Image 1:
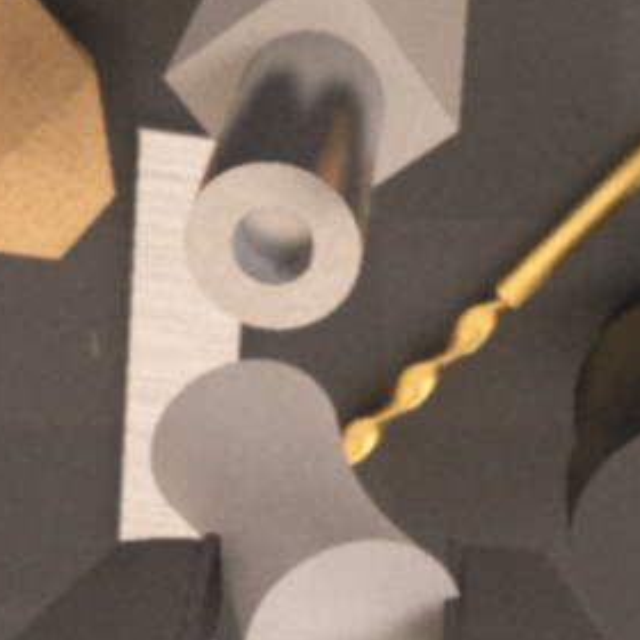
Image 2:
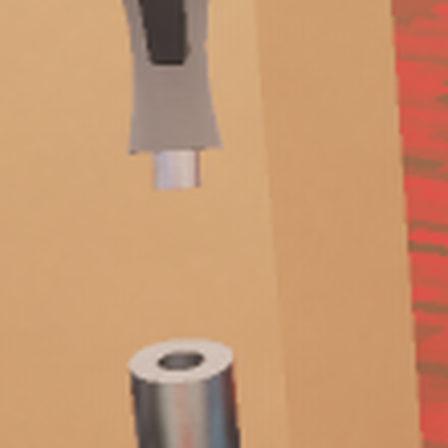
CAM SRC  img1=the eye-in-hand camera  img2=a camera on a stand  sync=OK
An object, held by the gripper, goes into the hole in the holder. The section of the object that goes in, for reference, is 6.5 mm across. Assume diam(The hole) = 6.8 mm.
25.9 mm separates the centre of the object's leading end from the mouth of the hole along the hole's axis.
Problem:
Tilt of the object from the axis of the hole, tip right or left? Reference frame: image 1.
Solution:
left
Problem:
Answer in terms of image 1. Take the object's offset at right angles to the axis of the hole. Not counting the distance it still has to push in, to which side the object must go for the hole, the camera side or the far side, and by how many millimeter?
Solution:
To the camera side, 2 mm.
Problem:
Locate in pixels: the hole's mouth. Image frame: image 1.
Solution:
(272, 247)
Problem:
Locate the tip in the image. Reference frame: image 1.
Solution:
(226, 414)
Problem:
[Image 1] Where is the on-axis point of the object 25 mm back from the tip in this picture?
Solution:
(332, 598)
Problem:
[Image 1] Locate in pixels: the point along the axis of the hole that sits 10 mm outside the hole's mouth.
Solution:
(258, 298)
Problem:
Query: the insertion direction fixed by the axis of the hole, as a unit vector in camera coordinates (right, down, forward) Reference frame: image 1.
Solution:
[0.01, -0.53, 0.85]
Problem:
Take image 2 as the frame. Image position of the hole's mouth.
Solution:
(180, 360)
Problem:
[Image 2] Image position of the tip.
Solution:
(177, 188)
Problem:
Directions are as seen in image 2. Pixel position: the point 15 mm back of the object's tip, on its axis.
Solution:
(170, 79)
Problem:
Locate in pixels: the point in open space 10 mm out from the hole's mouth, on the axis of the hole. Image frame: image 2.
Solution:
(174, 294)
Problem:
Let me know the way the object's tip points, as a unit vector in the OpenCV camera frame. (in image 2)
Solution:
[0.06, 1.00, 0.00]
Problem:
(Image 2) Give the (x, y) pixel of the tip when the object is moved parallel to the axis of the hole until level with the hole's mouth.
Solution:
(192, 361)
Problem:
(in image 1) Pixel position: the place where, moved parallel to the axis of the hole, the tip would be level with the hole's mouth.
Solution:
(267, 267)
